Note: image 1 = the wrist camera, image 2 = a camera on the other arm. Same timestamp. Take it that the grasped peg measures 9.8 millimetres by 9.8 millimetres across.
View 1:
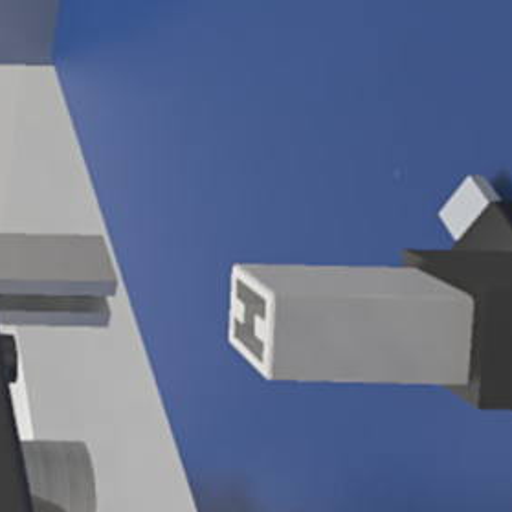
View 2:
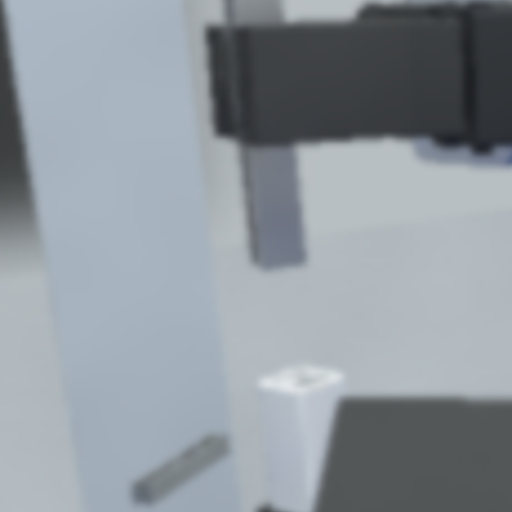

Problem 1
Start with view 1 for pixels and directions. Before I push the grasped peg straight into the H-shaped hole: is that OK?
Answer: Not yet. Turn the grasped peg 25.8° anticlockwise, as seen from its back end. Shift the grasped peg 0.0053 m toward the bottom of the picture and 0.0058 m further from the camera. Then guide it straight in.
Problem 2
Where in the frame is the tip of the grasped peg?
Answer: (105, 280)
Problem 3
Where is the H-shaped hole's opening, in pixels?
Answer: (249, 319)
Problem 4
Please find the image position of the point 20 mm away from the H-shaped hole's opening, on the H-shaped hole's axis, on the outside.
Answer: (122, 316)
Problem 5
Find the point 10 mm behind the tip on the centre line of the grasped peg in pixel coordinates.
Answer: (40, 279)
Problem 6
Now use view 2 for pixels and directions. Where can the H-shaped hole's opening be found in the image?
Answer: (300, 378)
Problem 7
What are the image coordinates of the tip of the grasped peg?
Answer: (278, 264)
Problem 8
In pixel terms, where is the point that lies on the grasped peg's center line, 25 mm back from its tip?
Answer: (266, 148)
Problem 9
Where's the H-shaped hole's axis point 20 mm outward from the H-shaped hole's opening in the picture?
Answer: (291, 288)
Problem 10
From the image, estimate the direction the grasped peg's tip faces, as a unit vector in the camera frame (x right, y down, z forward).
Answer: [0.05, 0.95, 0.31]
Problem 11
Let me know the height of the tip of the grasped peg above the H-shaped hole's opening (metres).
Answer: 0.0239 m
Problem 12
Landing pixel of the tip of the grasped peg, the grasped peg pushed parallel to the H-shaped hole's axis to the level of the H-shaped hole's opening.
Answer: (289, 369)
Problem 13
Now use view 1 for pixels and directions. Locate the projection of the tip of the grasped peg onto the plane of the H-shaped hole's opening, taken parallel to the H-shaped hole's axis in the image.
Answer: (262, 284)
